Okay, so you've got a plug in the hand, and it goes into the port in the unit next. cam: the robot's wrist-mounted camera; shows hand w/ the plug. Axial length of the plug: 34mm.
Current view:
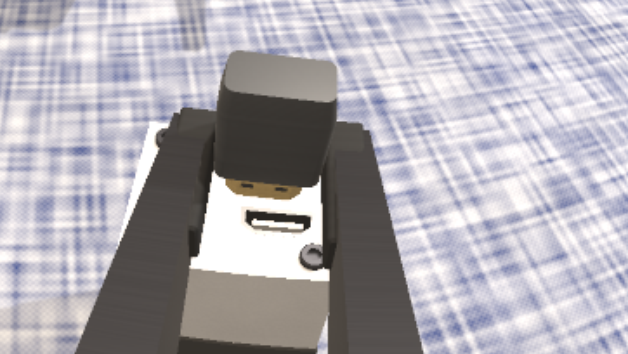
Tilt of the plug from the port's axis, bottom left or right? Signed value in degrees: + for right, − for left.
-2

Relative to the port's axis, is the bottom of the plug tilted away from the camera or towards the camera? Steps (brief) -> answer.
If it were straight, the plug would be seen about 37° from end-on
It's seen about 30° from end-on
Its back end leans 37 - 30 = 7° towards the camera, so its bottom points away from the camera
So: Away

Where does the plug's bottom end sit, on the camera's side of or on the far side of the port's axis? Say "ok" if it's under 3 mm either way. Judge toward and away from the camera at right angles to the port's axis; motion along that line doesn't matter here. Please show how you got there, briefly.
Bottom at (263, 188), port at (278, 222)
Gap along the axis ≈ 24.8 mm
Pushed straight in, it lands at (255, 254)
Its miss has a component of 34.4 px towards the camera
Scale that way ≈ 3.72 px/mm
Offset = 34.4 / 3.72 = 9.2 mm
So: Camera's side

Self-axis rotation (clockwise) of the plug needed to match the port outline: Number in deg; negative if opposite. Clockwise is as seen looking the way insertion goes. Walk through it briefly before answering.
Across its bottom, its midline runs from (225, 183) to (300, 192)
Matched to the port, that would run from (225, 183) to (300, 192)
So it's rolled about 0°
So: 0

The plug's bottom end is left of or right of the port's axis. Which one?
Left

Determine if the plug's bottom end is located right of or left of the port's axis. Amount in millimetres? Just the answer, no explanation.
Left, 3.9 mm

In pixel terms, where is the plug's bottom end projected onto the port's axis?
(288, 154)
